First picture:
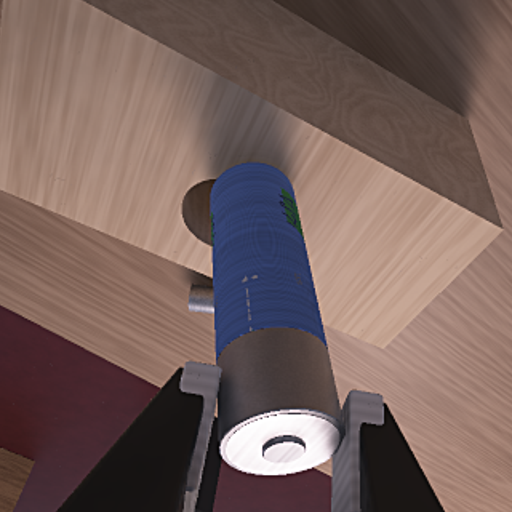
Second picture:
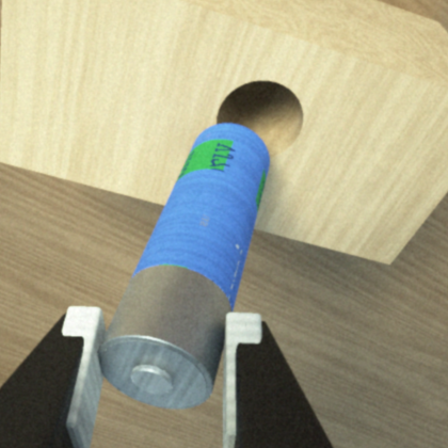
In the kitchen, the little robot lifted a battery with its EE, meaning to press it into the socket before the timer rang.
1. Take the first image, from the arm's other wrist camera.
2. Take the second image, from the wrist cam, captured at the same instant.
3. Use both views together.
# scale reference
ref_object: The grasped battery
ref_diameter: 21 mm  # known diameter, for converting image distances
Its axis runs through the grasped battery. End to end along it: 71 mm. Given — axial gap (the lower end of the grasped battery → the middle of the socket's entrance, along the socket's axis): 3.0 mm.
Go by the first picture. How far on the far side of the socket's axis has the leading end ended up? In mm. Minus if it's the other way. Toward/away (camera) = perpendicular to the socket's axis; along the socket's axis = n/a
-10
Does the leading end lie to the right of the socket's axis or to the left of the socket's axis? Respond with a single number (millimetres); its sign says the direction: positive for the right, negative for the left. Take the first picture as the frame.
6
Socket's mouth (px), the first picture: (223, 216)
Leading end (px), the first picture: (252, 199)
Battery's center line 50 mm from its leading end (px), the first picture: (271, 352)
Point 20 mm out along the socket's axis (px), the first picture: (210, 265)
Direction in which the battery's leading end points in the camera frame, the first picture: [-0.14, -0.75, 0.65]
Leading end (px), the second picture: (230, 158)
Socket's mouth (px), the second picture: (259, 122)
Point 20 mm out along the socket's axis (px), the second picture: (263, 165)
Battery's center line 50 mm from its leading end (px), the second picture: (182, 293)
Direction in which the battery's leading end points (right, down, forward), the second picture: [0.25, -0.68, 0.69]
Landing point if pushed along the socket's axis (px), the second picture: (230, 152)
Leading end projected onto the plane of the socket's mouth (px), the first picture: (254, 192)
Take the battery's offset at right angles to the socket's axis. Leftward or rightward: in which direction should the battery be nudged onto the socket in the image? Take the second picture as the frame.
Rightward
